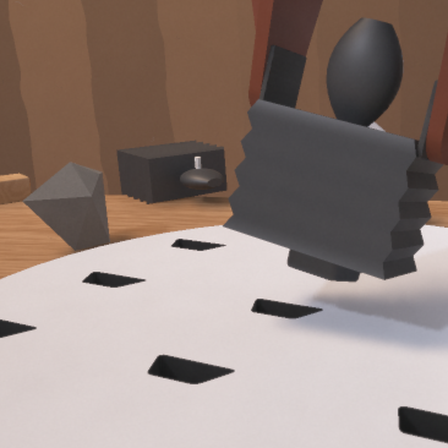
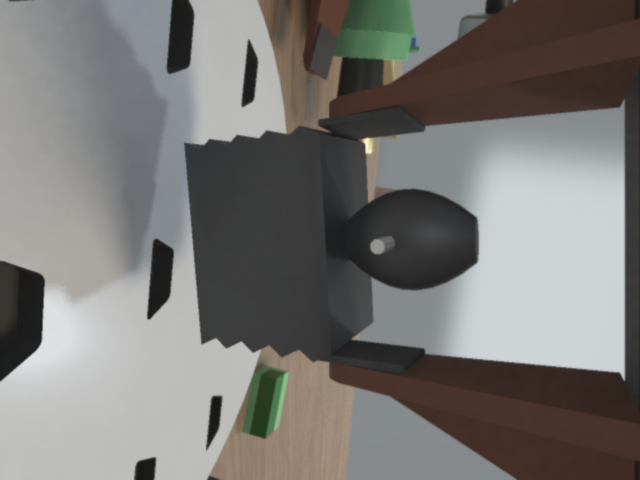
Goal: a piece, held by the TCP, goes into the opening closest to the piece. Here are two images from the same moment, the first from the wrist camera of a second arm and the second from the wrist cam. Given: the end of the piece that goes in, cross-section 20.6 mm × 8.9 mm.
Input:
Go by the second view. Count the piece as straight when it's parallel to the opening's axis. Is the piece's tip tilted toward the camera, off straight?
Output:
No.

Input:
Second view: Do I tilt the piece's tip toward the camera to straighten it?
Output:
Yes.

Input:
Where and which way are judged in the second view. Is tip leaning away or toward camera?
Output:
away

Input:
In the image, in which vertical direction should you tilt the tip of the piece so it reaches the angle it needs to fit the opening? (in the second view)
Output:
Up

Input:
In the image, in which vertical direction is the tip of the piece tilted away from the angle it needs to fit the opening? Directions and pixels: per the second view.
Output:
Down

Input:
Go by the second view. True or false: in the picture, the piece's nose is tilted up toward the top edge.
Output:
False

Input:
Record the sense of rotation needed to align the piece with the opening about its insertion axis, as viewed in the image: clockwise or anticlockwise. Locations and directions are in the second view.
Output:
clockwise

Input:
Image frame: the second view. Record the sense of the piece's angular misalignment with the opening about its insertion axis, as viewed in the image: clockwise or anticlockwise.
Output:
anticlockwise

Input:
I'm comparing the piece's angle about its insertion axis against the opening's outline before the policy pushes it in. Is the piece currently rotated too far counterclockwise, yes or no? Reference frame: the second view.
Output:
Yes.

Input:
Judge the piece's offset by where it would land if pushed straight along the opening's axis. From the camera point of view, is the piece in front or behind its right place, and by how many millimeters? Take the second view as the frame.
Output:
In front, 2.0 mm

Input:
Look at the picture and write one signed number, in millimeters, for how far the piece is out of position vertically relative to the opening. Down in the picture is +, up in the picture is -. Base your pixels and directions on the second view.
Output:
-11.6 mm
